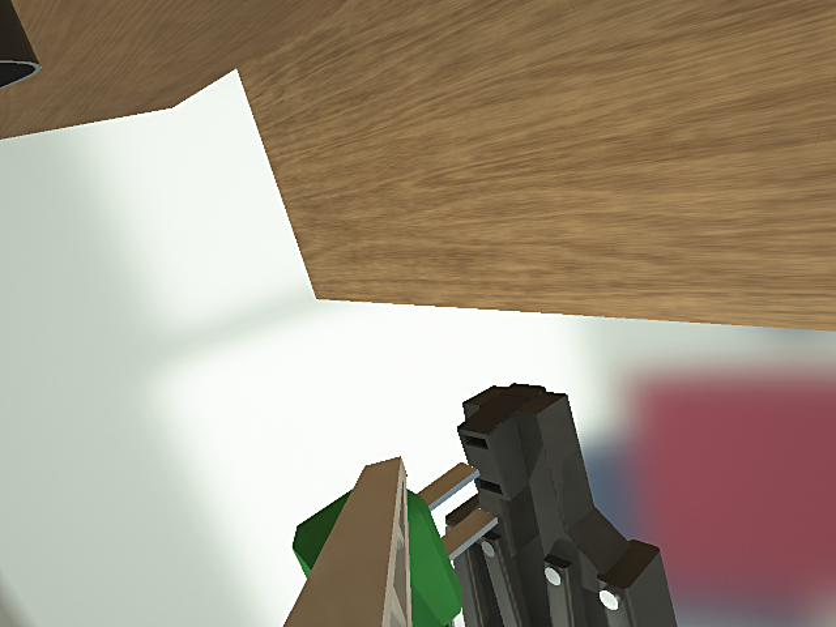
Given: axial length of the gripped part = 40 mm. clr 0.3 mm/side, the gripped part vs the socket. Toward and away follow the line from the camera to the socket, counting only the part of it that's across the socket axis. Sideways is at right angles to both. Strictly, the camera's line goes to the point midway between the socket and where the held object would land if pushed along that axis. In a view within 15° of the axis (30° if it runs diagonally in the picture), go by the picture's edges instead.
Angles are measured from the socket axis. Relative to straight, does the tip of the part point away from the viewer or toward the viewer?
toward

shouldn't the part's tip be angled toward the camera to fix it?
no

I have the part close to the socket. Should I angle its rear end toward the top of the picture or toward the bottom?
Bottom

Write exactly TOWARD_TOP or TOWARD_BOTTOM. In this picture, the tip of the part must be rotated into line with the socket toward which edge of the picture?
TOWARD_TOP

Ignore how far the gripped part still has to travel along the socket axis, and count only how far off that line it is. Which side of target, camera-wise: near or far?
Near.

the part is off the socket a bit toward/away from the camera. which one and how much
toward, 5.8 mm
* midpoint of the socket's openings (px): [482, 464]
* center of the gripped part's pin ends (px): [480, 491]
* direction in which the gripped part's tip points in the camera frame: [0.79, -0.42, 0.46]
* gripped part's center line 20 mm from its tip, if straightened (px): [418, 548]
